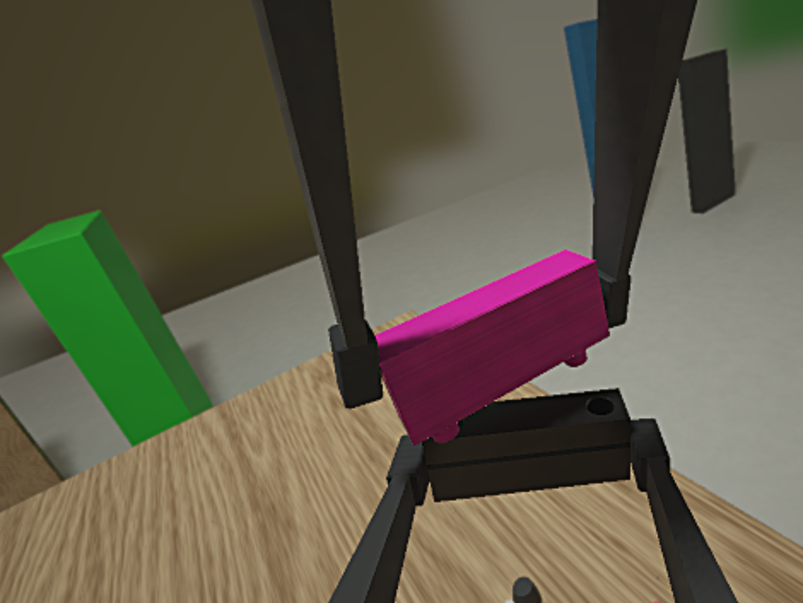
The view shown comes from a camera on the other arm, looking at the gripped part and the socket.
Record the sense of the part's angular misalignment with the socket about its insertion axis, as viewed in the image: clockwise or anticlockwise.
anticlockwise
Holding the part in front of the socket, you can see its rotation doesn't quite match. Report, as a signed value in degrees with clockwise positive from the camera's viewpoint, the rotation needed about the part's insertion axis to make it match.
+26 degrees
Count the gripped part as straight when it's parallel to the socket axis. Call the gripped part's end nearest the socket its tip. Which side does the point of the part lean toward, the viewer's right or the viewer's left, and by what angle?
The viewer's right, 9°
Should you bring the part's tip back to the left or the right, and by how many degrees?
The left, 9°
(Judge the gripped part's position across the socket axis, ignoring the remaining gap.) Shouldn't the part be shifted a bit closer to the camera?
Yes
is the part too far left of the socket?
yes
